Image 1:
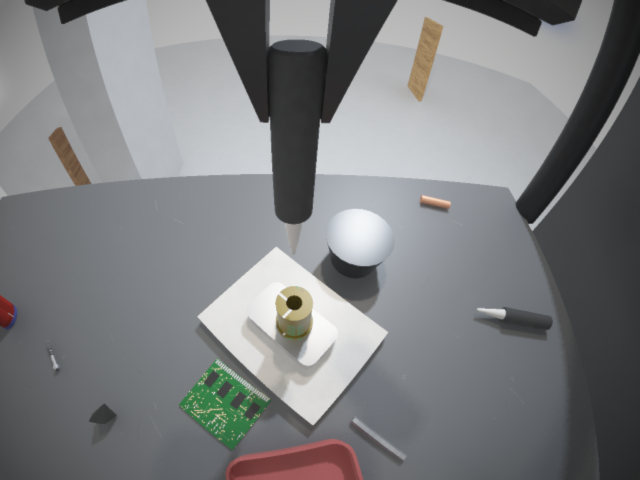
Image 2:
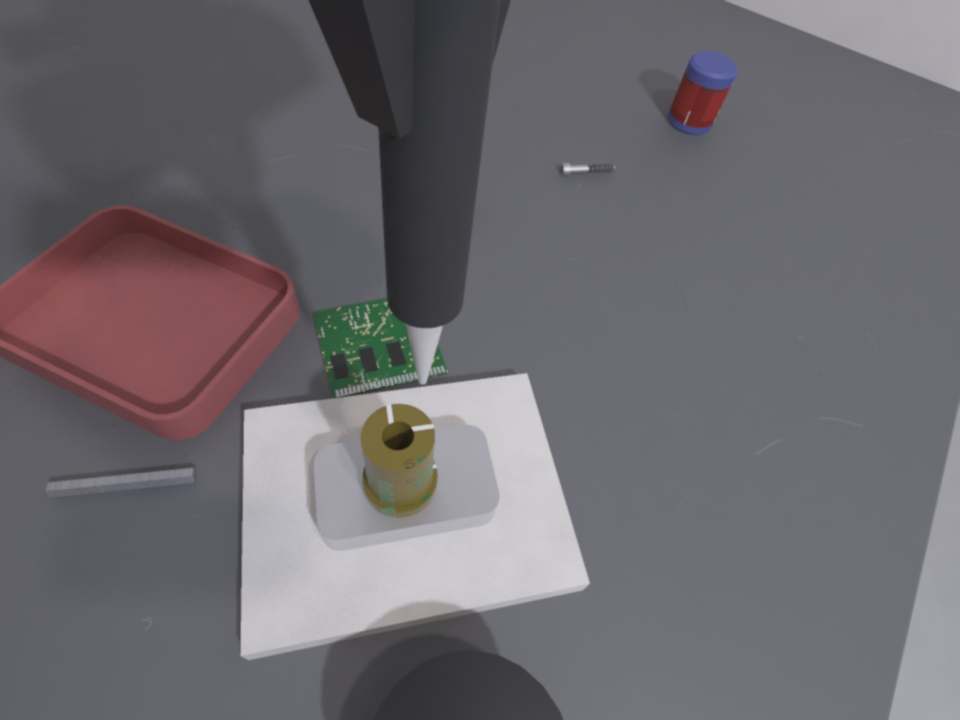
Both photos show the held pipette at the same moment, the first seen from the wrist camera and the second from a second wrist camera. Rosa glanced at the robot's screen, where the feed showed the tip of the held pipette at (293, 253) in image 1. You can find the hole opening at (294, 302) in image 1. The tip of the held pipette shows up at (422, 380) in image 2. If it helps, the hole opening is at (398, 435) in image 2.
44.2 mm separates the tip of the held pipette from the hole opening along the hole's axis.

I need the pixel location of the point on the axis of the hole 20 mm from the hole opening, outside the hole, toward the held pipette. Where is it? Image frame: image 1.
(294, 289)
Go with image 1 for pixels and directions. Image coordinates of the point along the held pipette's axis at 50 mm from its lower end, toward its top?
(293, 183)
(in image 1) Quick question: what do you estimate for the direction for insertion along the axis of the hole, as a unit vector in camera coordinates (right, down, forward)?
[-0.08, 0.58, 0.81]
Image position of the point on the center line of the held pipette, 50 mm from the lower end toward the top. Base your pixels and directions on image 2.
(427, 247)
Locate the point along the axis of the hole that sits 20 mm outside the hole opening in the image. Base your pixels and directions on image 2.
(396, 406)
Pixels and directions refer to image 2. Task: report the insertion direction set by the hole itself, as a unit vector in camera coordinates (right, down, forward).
[-0.09, 0.56, 0.83]
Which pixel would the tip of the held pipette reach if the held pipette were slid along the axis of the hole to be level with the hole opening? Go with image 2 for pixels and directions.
(421, 451)
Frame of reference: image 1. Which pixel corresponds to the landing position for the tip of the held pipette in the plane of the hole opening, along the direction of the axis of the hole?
(293, 289)
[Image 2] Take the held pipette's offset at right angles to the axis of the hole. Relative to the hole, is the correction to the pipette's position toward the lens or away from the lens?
Away from the lens
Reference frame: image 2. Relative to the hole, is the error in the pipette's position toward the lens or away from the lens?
Toward the lens
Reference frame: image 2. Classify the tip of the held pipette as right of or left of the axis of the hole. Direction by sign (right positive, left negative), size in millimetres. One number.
+7
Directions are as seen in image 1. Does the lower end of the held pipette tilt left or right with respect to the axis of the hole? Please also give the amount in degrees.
Right, 0.1°
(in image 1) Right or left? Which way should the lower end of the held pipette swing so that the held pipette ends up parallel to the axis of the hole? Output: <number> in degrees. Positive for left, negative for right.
+0.1
